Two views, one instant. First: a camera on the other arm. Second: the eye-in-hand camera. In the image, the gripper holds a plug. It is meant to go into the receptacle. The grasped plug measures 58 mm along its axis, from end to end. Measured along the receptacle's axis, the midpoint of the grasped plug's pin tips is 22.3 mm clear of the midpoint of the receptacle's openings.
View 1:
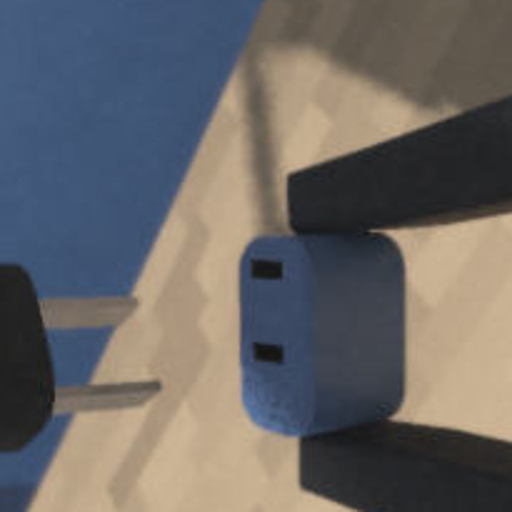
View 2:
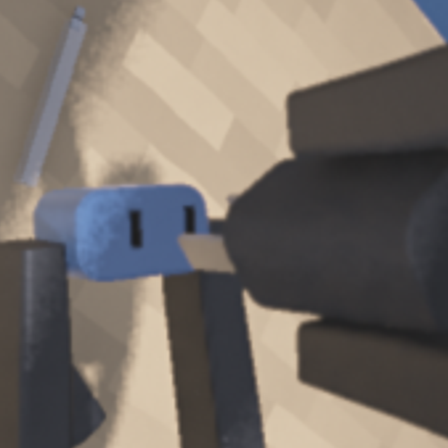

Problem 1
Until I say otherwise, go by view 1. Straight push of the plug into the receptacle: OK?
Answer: Not yet. Tilt the plug's tail end 2° down in the image, pivoting on its tip. Turn it 30° clockwise, as seen from its tail end. Move the plug 4.0 mm up in the image and 0.8 mm toward the camera. Then guide it straight in.
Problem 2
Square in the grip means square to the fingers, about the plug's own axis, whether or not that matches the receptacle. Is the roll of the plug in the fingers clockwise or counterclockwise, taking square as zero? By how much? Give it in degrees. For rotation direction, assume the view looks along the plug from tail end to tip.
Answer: counterclockwise, 30°
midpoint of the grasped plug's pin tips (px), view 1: (141, 351)
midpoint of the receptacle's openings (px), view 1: (267, 311)
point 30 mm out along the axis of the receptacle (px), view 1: (93, 327)
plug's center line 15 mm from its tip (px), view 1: (44, 357)
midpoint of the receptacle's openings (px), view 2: (163, 226)
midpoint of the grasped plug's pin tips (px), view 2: (210, 230)
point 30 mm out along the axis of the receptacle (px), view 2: (255, 231)
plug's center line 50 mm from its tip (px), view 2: (428, 238)
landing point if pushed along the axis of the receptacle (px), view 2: (146, 226)
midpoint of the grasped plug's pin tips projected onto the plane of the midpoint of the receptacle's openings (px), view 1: (266, 337)
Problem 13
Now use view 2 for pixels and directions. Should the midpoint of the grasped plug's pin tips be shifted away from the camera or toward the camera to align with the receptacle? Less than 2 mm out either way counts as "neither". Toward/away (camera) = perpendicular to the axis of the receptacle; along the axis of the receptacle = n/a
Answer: away
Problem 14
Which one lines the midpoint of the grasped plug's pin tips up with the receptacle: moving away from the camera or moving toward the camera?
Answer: away
